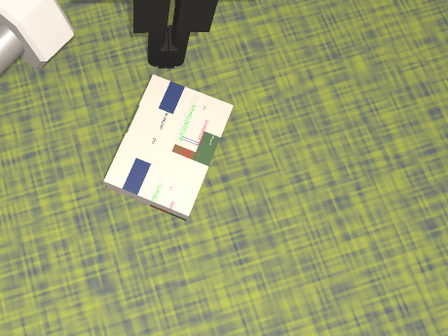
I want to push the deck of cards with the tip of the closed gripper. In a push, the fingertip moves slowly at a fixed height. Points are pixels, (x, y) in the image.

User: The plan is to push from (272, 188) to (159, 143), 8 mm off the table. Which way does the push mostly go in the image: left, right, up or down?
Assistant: left

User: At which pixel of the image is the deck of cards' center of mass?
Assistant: (169, 146)

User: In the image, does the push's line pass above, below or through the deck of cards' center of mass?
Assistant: Through it

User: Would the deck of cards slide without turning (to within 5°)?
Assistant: Yes.
